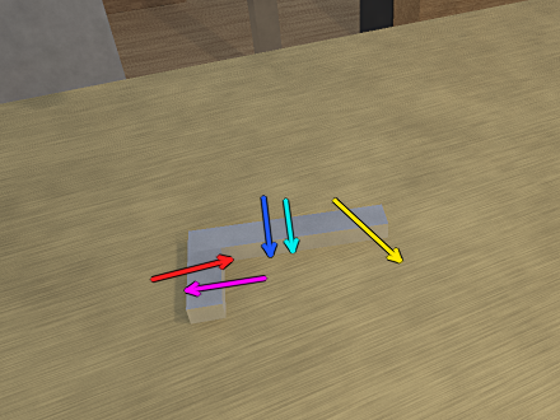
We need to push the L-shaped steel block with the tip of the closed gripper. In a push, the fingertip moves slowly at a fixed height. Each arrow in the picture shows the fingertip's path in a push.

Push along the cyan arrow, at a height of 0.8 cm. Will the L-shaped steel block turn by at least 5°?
Yes.
